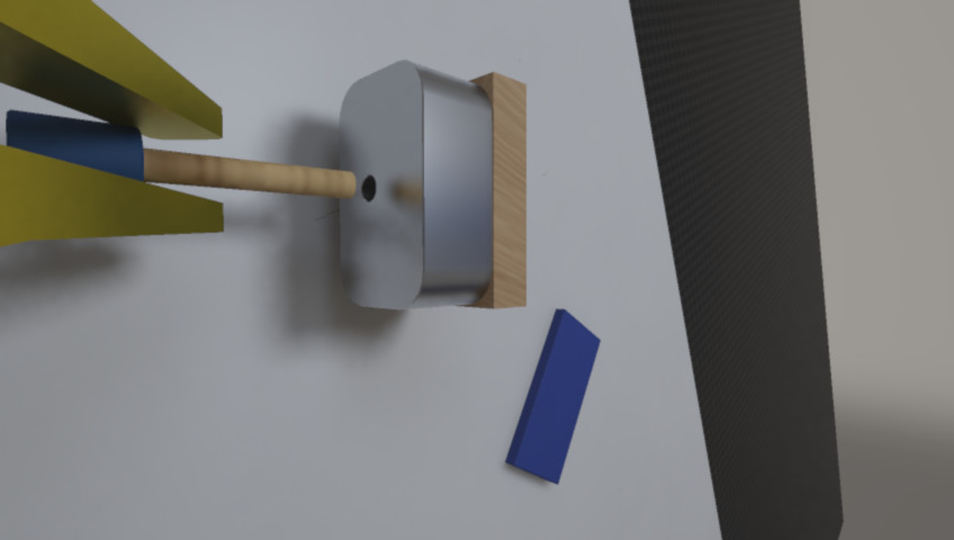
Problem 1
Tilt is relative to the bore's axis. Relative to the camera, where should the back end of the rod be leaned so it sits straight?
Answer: Toward the camera
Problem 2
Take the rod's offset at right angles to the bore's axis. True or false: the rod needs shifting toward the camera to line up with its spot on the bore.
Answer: False
